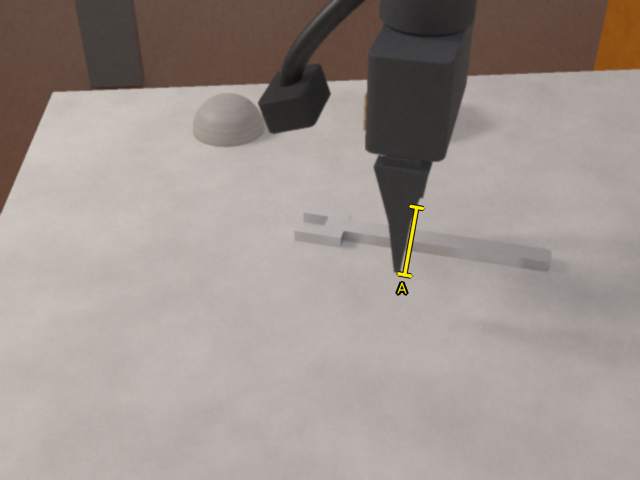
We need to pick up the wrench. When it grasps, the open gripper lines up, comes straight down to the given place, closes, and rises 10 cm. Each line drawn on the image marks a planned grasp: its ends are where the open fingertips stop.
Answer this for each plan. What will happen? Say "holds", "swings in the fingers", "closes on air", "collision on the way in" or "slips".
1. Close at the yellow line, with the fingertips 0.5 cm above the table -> holds
